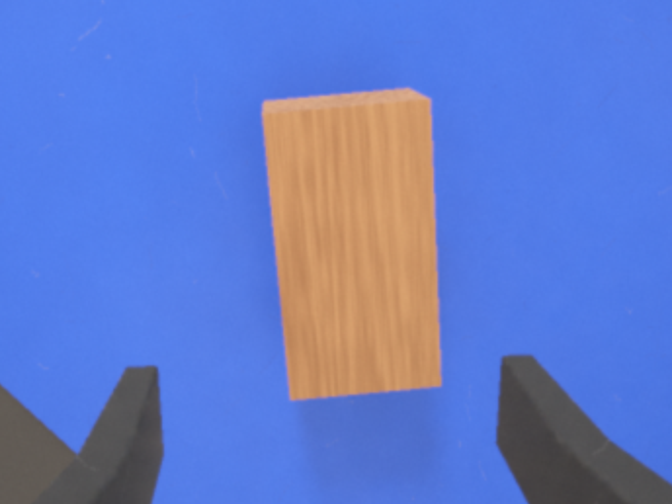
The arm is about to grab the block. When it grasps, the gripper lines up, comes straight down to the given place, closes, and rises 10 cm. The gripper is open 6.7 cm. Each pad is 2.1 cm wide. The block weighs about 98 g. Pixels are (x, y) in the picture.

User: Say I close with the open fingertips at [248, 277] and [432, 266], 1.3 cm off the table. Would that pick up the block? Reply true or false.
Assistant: true
